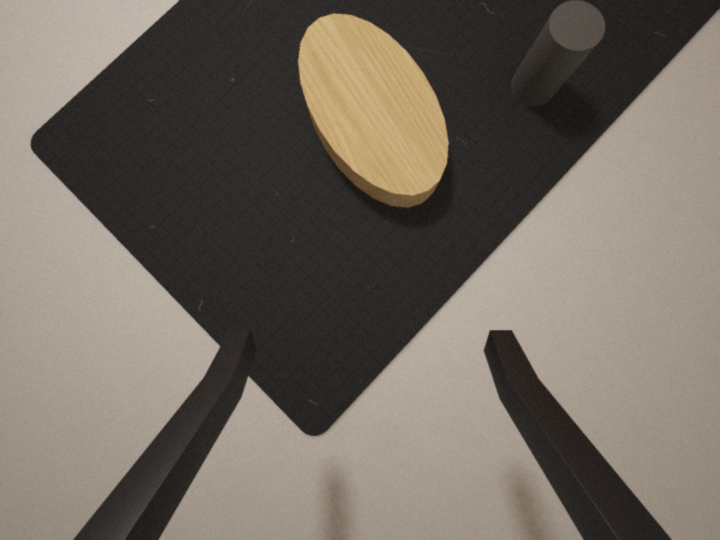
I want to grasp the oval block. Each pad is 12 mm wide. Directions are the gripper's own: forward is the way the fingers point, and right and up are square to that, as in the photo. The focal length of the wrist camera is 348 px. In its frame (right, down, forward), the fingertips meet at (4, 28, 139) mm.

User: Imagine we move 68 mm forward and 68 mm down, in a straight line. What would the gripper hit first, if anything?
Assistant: Nothing

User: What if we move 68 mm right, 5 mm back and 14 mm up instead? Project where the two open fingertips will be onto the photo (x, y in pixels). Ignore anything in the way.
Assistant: (427, 326) and (691, 326)

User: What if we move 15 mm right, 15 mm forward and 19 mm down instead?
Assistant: (303, 340) and (502, 341)
